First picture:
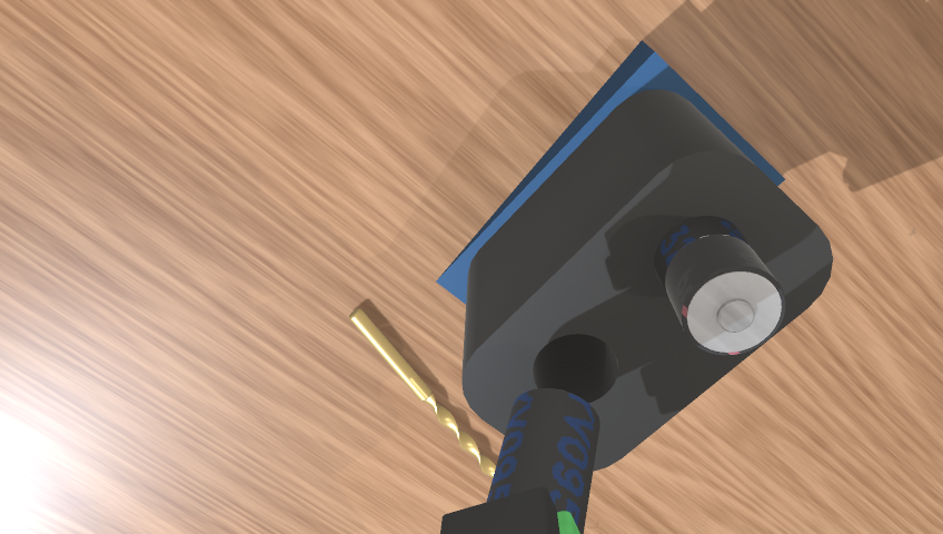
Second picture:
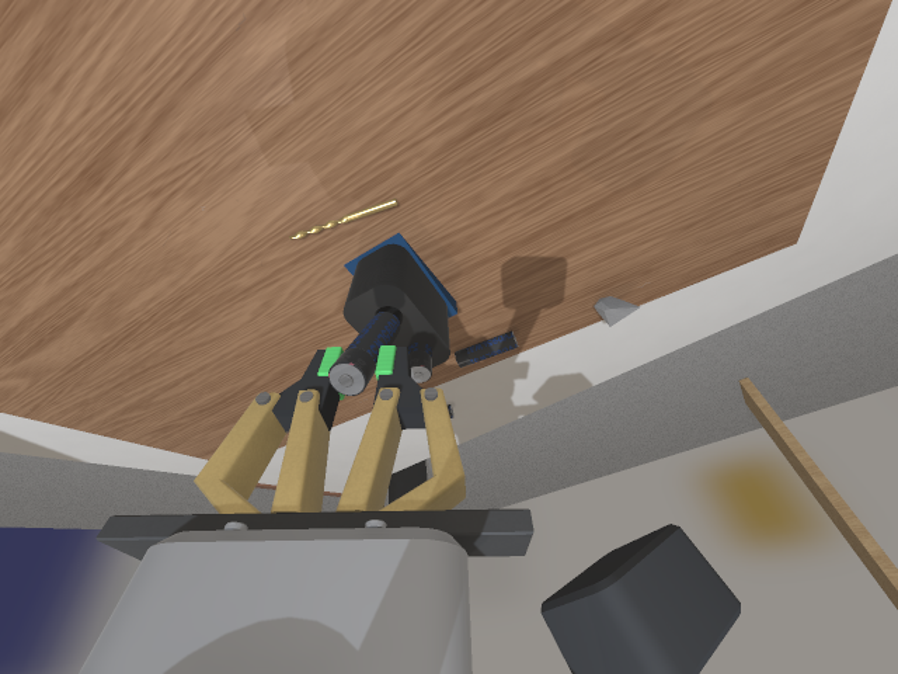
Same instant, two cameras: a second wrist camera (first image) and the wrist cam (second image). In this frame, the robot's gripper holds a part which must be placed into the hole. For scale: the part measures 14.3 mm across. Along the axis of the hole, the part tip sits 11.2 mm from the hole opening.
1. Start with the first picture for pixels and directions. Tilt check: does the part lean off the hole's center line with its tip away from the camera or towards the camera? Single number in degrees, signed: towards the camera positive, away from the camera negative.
12
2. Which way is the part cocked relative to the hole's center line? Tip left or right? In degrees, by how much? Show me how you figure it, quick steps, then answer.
Tip at [555, 416]
10 mm back along its center line: [544, 467]
If it were straight, that would be at [561, 457]
The difference has a component of 18.1 px left
At about 6.67 px/mm, that's 18.1 / 6.67 = 2.7 mm
Its back end leans asin(2.7 / 10) = 16° that way, so its tip points right
=> Right, 16°
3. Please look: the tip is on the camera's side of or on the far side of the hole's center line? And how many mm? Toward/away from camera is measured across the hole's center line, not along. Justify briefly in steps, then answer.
The first picture: tip at [555, 416], hole at [575, 370]
The second picture: tip at [386, 325], hole at [388, 317]
Let g be the gap along the axis, d the offset away from the first picture's camera, and s the offset to the right in the first picture
s ≈ -4.4 mm
In the first picture it looks 6.6 mm out along the axis: 0.57 g + 0.82 d + 0.02 s = 6.6
In the second picture it looks -0.8 mm across the axis (right is positive): -1.0 d + 0.06 s = -0.8
Solving: g = 11.0 mm, d = 0.5 mm
=> Far side, 0.5 mm
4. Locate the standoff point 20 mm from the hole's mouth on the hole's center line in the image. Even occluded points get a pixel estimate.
[589, 446]
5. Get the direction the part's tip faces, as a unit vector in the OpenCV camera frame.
[0.25, -0.63, 0.73]
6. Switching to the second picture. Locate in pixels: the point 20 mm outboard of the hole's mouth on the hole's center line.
[385, 344]
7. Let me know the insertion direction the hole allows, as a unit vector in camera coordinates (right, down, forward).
[-0.03, -0.67, 0.74]
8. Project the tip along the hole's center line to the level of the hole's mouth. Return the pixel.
[388, 310]
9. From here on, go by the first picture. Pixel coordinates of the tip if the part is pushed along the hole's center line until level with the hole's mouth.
[550, 376]
